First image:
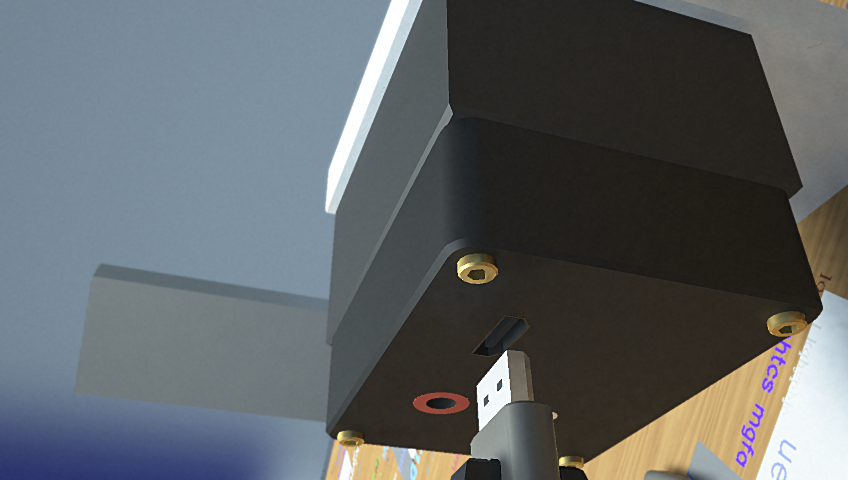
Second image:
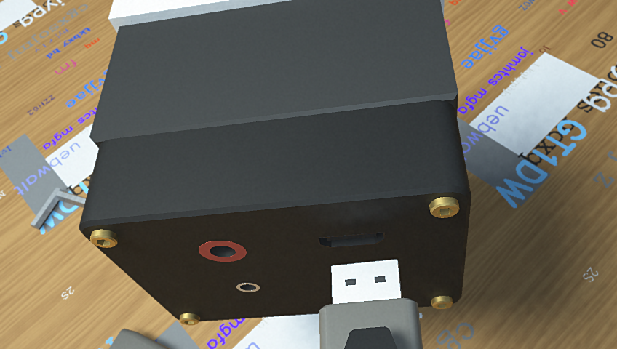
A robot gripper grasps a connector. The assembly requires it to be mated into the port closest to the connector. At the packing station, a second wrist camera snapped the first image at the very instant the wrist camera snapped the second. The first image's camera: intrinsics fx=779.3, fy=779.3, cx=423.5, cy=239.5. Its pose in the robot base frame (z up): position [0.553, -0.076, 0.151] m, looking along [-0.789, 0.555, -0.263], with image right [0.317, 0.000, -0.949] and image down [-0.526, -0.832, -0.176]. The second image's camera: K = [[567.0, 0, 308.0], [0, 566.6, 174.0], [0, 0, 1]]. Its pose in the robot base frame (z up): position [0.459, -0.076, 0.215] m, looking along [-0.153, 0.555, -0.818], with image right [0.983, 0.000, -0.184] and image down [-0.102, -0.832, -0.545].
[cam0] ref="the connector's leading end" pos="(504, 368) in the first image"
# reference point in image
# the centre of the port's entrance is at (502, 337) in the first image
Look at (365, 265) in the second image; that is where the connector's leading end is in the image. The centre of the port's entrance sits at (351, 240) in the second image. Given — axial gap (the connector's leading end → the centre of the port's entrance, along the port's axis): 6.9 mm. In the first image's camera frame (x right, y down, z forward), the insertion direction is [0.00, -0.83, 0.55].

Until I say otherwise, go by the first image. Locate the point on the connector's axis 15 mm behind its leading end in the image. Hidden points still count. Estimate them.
(512, 463)
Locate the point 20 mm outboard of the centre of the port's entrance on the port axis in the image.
(509, 457)
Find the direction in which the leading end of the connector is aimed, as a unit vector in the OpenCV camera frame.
[-0.02, -0.84, 0.55]
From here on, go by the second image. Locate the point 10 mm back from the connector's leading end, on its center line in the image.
(368, 311)
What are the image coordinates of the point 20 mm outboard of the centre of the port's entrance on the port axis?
(355, 328)
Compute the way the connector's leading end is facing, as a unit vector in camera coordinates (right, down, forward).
[-0.01, -0.84, 0.54]
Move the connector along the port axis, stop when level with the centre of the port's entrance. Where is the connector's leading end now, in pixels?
(363, 236)
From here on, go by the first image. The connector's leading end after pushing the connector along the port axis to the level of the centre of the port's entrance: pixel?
(501, 329)
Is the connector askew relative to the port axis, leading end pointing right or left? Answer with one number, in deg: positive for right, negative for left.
-1
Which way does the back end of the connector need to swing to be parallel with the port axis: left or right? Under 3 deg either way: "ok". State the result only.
ok
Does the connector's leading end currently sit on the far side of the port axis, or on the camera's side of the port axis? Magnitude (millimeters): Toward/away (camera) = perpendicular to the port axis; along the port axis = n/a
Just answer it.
Camera's side, 3.1 mm
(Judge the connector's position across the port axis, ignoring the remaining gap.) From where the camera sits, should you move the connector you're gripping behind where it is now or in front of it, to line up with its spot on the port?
Behind
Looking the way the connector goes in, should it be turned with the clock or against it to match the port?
With it
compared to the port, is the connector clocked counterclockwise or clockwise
counterclockwise
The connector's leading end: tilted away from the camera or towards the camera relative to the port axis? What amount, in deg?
0 deg
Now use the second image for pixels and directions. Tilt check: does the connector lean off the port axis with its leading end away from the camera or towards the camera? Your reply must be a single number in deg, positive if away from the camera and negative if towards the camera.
-1
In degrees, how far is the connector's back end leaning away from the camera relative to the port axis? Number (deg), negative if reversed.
1
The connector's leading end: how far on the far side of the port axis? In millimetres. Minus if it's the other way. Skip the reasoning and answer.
-1.5
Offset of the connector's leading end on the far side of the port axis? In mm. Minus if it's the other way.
-1.5
